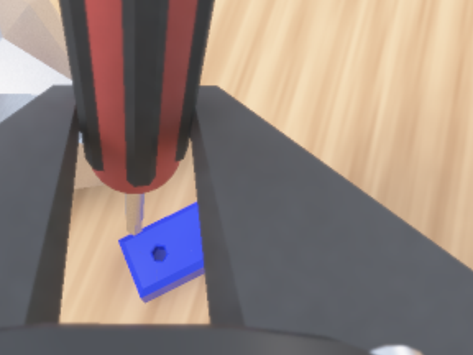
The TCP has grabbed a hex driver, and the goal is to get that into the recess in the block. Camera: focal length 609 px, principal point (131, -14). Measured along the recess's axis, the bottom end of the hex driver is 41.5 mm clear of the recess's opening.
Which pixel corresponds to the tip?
(134, 227)

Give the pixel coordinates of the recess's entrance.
(159, 253)

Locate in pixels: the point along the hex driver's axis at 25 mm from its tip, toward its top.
(134, 196)

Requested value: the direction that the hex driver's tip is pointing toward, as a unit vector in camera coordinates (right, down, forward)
[0.00, 0.60, 0.80]

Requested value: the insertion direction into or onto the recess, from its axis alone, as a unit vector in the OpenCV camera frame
[0.15, 0.56, 0.82]

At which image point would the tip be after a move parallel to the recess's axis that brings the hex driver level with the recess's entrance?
(152, 256)

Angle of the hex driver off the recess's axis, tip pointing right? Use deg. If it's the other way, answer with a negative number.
-8.3

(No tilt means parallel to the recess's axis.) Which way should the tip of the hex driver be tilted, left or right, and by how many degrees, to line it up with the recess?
Right, 8.3 degrees

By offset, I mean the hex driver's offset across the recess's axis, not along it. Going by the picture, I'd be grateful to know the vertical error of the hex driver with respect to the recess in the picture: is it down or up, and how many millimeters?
Down, 1 mm

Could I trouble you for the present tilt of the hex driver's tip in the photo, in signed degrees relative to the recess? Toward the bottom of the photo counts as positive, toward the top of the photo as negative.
+2.9°

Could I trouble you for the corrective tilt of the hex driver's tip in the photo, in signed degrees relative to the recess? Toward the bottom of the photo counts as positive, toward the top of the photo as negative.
-2.9°

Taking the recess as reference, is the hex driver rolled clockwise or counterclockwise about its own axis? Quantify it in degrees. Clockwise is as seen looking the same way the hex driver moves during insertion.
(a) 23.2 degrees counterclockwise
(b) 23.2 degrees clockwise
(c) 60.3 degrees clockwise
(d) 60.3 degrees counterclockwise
b

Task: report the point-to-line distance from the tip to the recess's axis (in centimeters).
0.2
